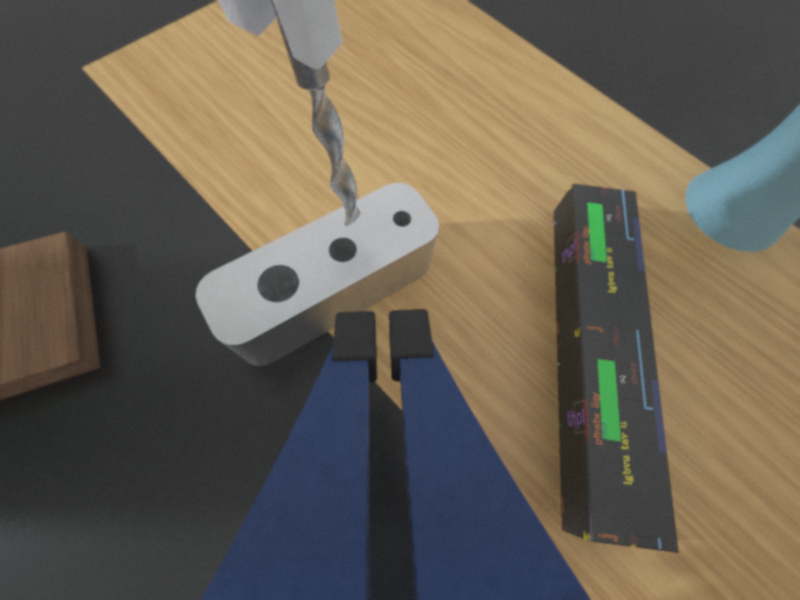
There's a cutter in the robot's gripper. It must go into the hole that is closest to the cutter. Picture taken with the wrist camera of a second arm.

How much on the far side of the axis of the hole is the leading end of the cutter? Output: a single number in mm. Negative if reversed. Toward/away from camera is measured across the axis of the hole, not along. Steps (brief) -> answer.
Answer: Leading end at [352, 217], hole at [342, 249]
Gap along the axis ≈ 14.6 mm
Pushed straight in, it lands at [355, 239]
Its miss has a component of 8.1 px further from the camera
Scale that way ≈ 2.39 px/mm
Offset = 8.1 / 2.39 = 3.4 mm
So: 3.4
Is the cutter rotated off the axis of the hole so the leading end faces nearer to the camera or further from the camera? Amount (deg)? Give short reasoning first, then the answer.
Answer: If it were straight, the cutter would be seen about 33° from end-on
It's seen about 43° from end-on
Its upper end leans 43 - 33 = 10° further from the camera, so its leading end points nearer to the camera
So: nearer, 10 degrees
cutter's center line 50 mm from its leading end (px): [311, 71]
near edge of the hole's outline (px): [344, 262]
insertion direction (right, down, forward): [-0.05, 0.37, 0.93]
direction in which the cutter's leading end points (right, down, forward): [0.09, 0.49, 0.86]
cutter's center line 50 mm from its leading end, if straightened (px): [338, 91]
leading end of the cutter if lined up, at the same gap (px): [338, 228]
